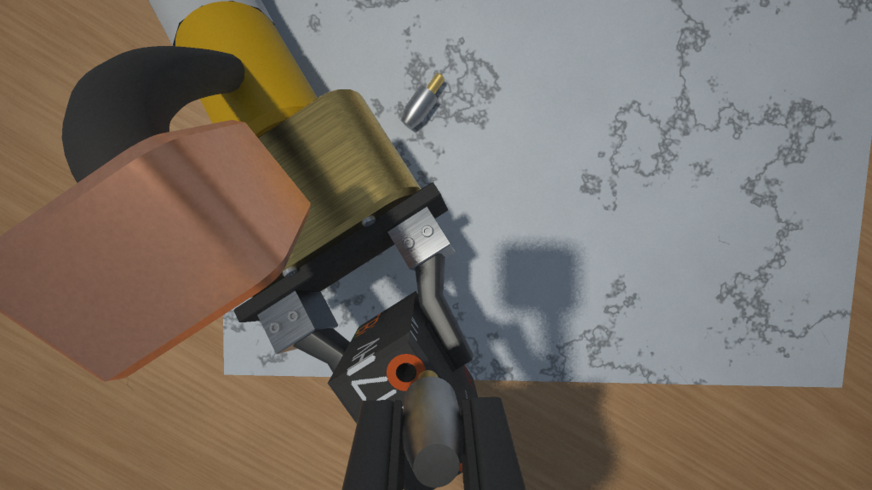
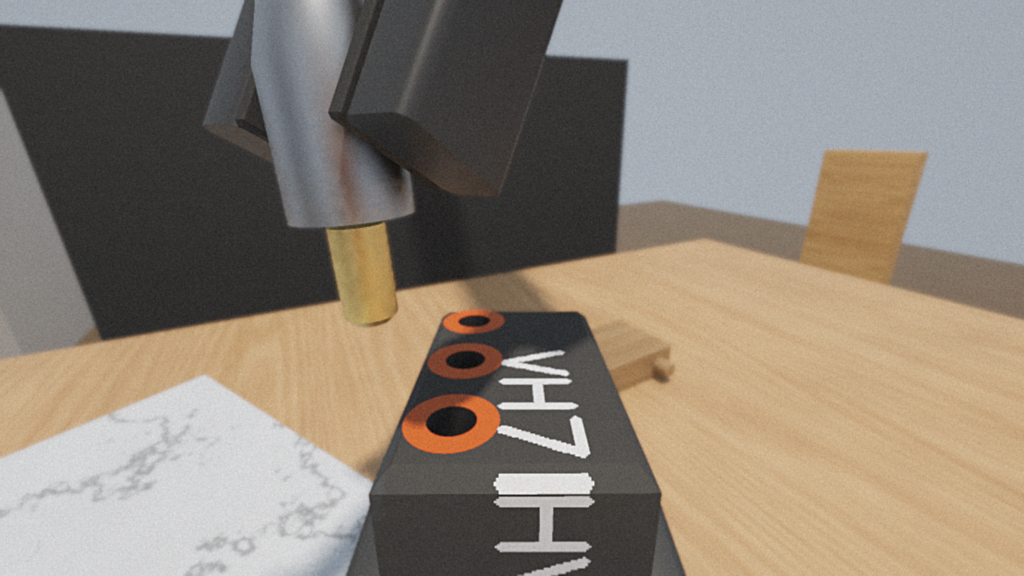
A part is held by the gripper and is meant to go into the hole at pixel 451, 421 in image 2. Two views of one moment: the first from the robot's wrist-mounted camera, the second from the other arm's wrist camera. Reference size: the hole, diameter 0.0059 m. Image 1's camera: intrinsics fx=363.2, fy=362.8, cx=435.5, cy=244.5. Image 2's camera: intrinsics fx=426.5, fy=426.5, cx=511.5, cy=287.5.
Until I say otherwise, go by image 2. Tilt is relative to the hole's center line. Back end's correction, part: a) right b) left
a

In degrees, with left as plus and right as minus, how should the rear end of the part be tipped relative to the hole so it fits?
-3°

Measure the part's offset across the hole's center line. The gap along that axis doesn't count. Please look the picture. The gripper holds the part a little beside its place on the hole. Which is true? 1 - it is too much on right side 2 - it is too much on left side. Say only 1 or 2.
2

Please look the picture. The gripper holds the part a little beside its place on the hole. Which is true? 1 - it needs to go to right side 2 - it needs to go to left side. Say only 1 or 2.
1

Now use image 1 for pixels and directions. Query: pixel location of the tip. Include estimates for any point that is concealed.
(427, 379)

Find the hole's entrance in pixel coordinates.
(406, 372)

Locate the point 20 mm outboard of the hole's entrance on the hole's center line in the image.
(400, 413)

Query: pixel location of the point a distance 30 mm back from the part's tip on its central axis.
(435, 460)

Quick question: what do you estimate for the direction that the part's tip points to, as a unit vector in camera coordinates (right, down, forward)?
[-0.07, -0.09, 0.99]

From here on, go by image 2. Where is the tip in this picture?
(373, 320)

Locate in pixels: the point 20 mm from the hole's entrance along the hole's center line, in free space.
(441, 252)

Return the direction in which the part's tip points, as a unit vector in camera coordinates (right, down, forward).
[0.07, 0.95, 0.31]

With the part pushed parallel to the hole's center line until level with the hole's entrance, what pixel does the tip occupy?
(385, 423)

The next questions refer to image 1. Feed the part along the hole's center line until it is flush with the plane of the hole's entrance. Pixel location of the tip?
(427, 357)
